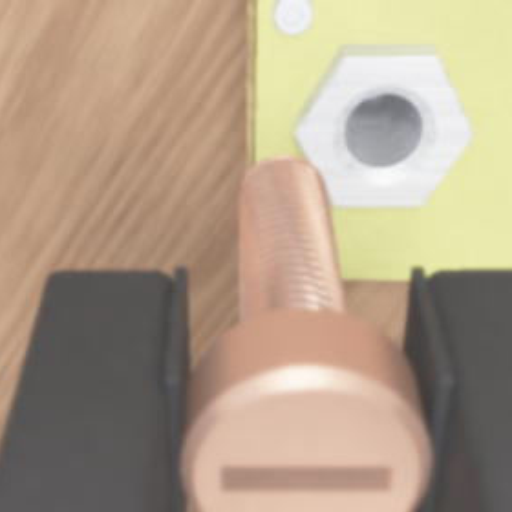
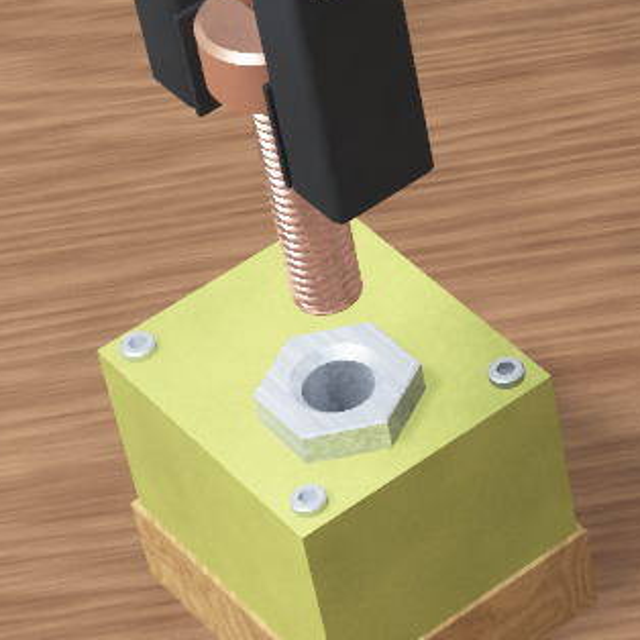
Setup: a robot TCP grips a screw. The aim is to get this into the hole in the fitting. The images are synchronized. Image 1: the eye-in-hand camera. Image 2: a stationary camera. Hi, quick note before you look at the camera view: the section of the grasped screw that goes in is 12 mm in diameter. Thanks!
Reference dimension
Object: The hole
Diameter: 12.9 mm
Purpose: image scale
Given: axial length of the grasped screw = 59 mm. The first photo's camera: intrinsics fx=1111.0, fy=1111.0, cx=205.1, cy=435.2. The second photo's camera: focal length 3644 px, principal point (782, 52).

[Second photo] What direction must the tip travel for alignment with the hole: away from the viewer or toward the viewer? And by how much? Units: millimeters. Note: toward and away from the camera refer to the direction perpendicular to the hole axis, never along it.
19.2 mm away

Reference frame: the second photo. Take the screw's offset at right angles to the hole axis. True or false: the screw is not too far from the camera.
True
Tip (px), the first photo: (283, 194)
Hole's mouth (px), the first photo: (384, 136)
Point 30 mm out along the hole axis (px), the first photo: (406, 219)
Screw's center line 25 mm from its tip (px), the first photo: (291, 289)
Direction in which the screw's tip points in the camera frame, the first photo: [0.02, -0.61, 0.79]
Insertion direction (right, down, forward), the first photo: [0.02, -0.60, 0.80]
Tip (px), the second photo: (327, 292)
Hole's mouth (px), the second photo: (336, 377)
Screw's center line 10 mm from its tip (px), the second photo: (318, 247)
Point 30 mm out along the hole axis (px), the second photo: (308, 251)
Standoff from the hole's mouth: 37.4 mm
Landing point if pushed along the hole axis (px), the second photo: (363, 452)
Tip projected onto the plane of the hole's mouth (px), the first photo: (276, 92)
